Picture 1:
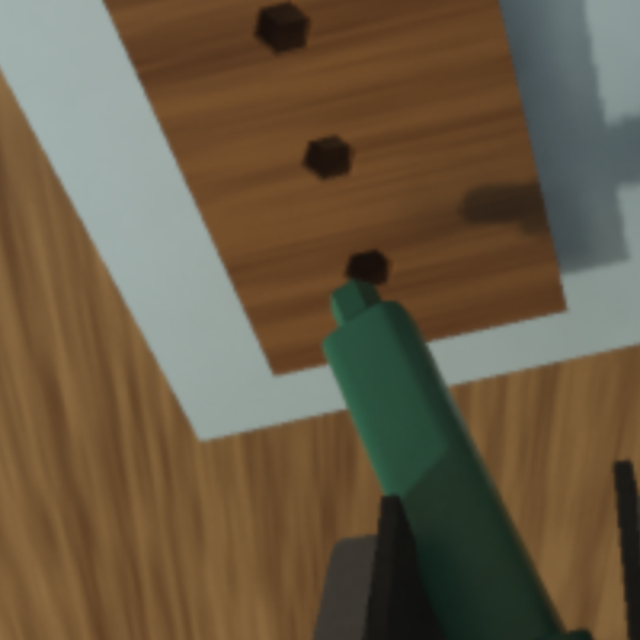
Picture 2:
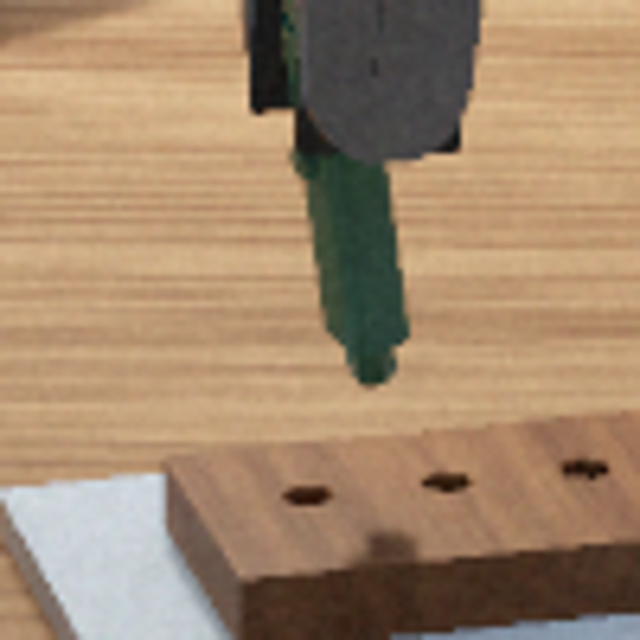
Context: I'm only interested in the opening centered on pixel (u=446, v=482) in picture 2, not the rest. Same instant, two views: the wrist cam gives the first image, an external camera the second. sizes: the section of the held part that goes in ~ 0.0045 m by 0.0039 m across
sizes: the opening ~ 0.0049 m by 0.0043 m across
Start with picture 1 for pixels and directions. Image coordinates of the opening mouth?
(330, 159)
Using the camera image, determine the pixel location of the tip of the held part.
(352, 296)
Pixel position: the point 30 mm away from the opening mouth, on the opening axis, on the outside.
(335, 381)
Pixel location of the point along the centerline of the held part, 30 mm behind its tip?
(473, 563)
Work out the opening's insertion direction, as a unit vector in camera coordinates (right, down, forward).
[-0.12, -0.69, 0.72]
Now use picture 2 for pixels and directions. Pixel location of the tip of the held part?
(372, 373)
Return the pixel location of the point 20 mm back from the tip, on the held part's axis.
(349, 200)
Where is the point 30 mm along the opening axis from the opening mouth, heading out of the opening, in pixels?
(446, 180)
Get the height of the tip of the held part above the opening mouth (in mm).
11 mm
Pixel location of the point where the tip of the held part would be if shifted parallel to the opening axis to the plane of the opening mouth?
(373, 488)
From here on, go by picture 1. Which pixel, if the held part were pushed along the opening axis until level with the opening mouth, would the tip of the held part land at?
(349, 219)
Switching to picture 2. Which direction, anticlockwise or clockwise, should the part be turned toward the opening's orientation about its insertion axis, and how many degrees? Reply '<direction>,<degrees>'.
clockwise,14
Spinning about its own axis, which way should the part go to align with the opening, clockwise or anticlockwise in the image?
It should go clockwise.
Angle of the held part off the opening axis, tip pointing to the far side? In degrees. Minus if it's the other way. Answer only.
16
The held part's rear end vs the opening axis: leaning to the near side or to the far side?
Near side
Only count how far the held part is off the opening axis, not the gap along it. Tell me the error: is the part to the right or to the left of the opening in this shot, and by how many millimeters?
To the left, 7 millimeters
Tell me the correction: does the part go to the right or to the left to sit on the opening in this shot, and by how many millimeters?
To the right, 7 millimeters
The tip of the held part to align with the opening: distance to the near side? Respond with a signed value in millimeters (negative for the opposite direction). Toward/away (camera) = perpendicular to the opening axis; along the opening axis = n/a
-2
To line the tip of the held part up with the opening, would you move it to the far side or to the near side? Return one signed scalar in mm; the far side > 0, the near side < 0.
2
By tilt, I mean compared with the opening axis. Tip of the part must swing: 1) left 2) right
1
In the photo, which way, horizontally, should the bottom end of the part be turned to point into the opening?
Left
